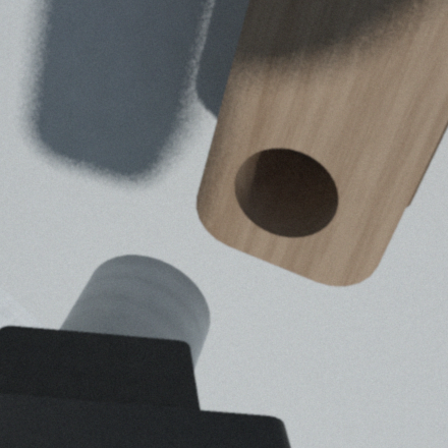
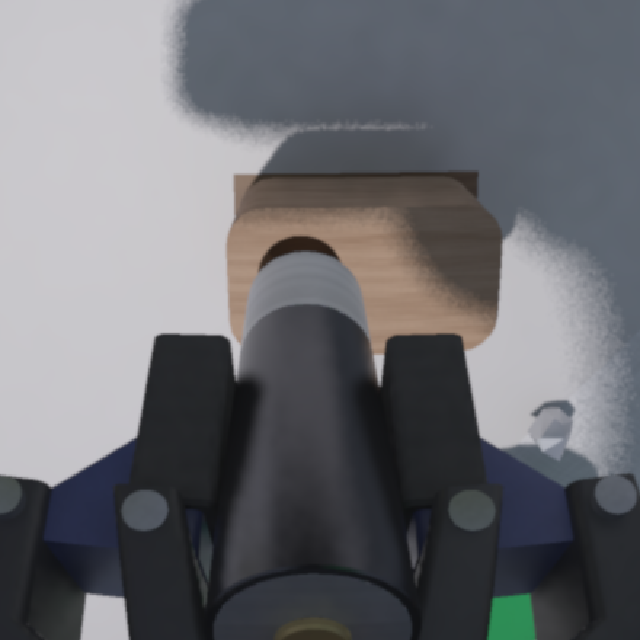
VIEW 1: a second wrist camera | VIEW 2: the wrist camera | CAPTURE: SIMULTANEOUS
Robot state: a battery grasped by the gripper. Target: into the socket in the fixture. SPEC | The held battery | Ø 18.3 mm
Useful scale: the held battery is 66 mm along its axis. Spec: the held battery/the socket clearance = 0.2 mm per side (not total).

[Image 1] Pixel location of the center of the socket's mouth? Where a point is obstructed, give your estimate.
(284, 194)
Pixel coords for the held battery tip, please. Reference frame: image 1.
(148, 305)
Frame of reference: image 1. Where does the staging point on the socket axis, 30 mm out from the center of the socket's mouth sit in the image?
(236, 291)
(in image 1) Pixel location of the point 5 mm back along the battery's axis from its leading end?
(137, 328)
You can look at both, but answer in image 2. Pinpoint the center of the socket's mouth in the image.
(301, 276)
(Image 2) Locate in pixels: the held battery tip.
(305, 303)
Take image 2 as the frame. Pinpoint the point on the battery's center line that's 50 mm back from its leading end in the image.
(310, 521)
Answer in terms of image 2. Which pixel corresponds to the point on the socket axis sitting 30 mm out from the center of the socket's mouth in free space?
(299, 331)
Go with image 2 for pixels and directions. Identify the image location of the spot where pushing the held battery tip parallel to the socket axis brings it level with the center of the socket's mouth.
(306, 232)
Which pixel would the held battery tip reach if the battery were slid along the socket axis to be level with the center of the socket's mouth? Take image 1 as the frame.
(234, 169)
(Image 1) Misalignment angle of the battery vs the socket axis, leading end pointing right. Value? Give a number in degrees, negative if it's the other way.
-5
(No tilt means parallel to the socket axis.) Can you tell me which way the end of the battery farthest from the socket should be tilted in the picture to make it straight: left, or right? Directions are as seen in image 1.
Left
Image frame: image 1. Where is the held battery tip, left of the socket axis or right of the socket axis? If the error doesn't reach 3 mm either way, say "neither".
Left
